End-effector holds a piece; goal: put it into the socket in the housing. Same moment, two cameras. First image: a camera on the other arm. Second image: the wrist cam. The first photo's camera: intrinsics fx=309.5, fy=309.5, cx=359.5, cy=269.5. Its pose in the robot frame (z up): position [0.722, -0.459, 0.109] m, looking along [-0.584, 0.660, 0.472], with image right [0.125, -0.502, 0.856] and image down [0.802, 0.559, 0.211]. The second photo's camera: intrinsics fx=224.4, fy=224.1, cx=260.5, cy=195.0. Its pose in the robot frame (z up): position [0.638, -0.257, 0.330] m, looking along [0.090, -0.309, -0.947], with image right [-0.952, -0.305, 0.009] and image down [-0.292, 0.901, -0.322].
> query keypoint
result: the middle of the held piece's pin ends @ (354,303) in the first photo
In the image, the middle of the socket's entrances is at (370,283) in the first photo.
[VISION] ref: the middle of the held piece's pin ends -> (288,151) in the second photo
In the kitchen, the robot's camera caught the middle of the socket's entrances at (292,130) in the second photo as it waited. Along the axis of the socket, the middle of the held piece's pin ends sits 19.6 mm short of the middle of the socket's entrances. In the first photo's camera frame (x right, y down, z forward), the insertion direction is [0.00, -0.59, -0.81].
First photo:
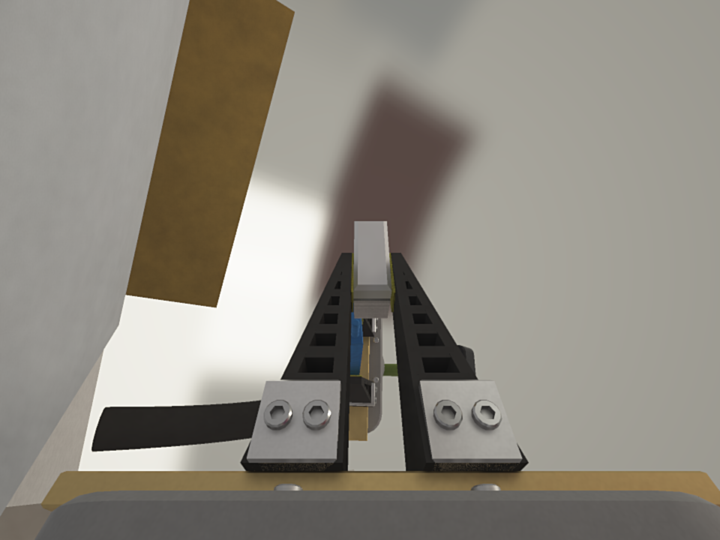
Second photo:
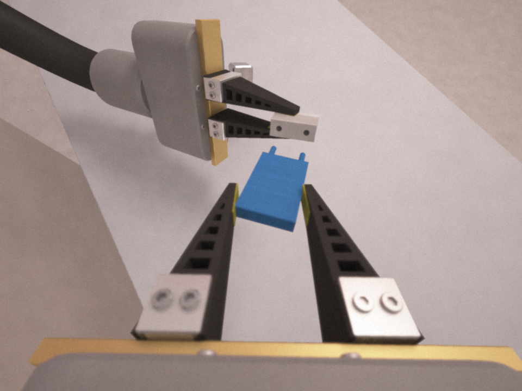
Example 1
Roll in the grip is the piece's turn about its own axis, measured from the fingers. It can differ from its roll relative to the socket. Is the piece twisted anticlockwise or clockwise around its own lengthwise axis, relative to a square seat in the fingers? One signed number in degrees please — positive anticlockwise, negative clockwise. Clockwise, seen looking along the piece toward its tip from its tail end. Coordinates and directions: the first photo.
-5
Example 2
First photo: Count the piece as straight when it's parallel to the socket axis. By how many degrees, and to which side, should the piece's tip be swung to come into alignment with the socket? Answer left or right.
2 degrees, left
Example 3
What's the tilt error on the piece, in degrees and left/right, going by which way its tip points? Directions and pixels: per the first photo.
2° right
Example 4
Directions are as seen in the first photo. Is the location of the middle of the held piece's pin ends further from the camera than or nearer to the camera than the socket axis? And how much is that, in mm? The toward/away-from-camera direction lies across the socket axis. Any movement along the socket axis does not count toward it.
Further, 1 mm
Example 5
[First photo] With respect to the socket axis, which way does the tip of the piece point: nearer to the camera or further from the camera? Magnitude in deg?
0°
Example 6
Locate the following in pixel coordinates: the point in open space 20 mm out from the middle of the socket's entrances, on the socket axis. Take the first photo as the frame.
(369,305)
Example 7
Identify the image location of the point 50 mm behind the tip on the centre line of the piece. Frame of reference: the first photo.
(352,342)
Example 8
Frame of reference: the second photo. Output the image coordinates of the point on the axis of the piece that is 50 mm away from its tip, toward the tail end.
(272,194)
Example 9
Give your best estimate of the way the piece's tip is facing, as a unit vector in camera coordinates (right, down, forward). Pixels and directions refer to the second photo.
[0.27, -0.64, 0.72]
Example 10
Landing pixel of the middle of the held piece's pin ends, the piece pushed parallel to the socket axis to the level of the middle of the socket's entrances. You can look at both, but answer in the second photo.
(292,139)
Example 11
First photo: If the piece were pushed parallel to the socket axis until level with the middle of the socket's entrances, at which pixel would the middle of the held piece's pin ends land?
(354,282)
